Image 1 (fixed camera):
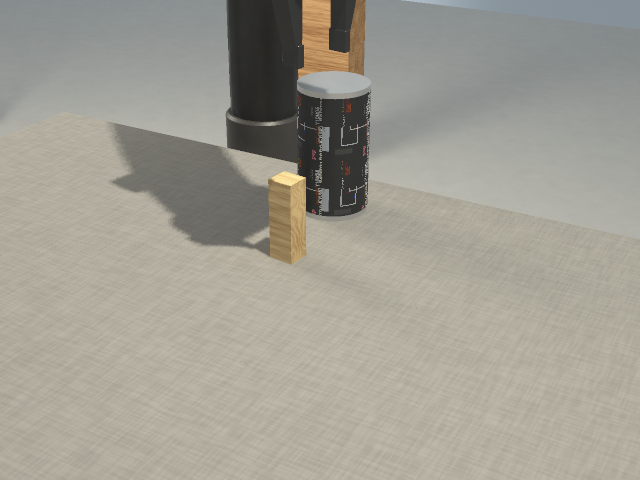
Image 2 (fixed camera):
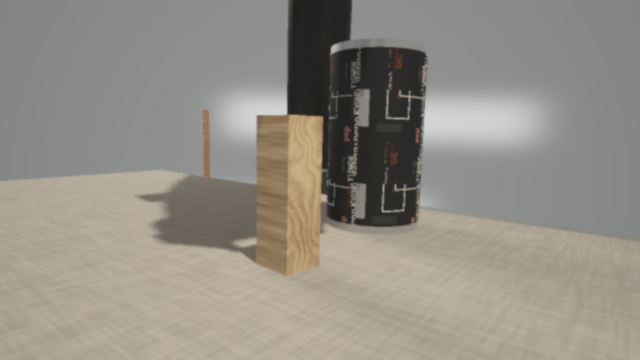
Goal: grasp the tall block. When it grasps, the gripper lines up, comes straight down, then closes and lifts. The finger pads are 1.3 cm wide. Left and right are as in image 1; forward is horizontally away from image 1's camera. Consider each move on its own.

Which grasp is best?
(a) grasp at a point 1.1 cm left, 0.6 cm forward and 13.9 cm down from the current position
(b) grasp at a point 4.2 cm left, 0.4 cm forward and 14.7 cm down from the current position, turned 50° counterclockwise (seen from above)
(a)

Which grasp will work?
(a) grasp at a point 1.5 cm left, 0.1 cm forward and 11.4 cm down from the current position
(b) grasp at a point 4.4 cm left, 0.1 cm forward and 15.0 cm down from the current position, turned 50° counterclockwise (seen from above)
(a)

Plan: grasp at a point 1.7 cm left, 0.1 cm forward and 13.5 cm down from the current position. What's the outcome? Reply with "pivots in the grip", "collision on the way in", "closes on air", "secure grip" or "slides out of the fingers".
secure grip
